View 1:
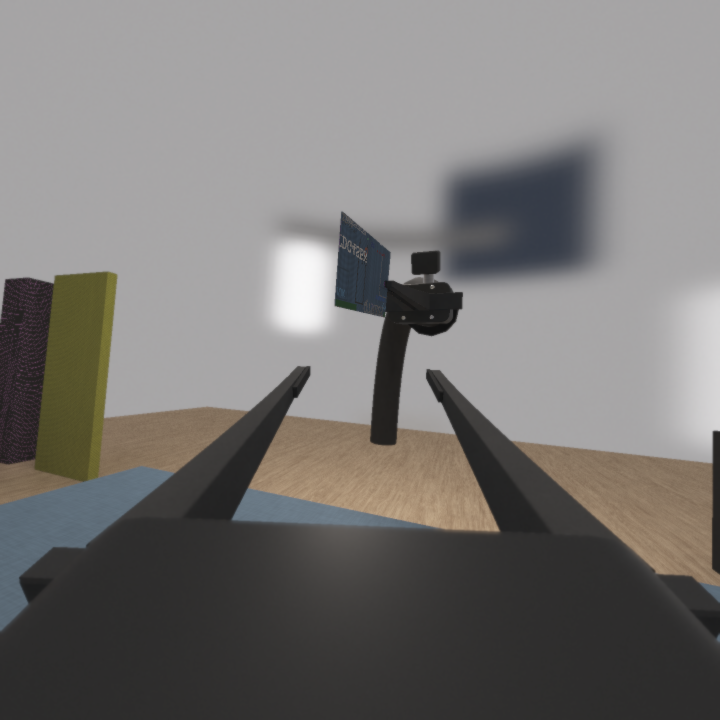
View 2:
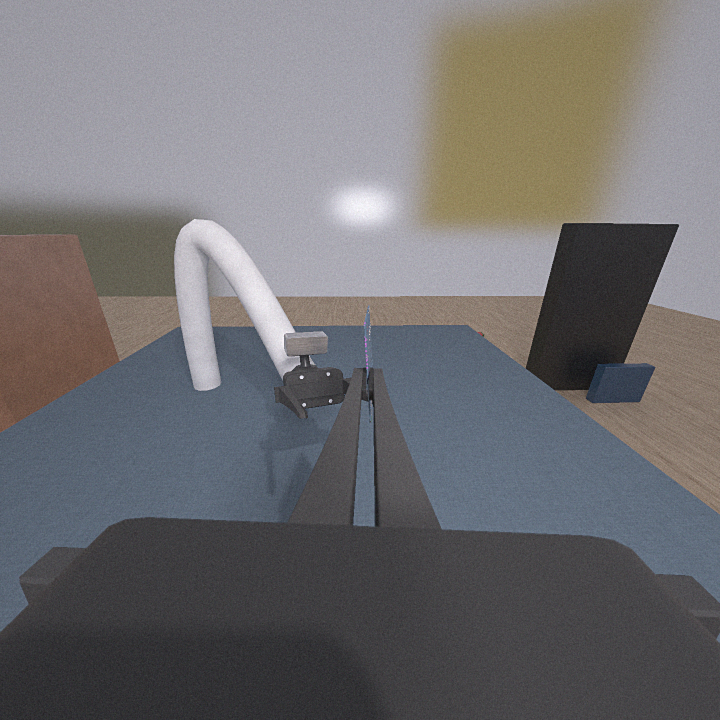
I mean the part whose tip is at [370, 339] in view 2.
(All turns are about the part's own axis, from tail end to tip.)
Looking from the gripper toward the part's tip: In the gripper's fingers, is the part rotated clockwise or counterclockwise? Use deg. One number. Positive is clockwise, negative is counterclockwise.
-5
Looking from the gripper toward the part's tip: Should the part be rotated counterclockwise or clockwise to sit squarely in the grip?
Clockwise
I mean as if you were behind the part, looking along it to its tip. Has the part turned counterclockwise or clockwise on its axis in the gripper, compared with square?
Counterclockwise
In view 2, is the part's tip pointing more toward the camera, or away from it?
Away
